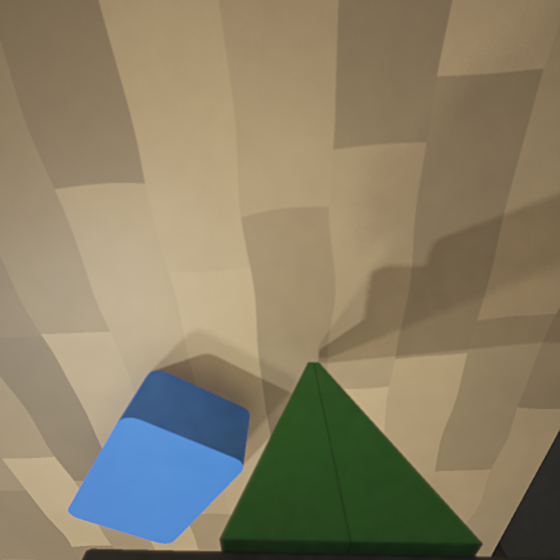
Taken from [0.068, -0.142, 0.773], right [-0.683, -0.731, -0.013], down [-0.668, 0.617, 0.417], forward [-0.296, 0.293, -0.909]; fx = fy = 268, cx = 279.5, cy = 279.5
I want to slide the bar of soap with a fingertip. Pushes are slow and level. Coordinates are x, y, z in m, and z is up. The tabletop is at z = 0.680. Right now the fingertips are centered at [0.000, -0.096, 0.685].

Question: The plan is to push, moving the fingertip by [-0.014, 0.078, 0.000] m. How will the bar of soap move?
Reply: It slides, and turns clockwise by about 30° (seen from above).
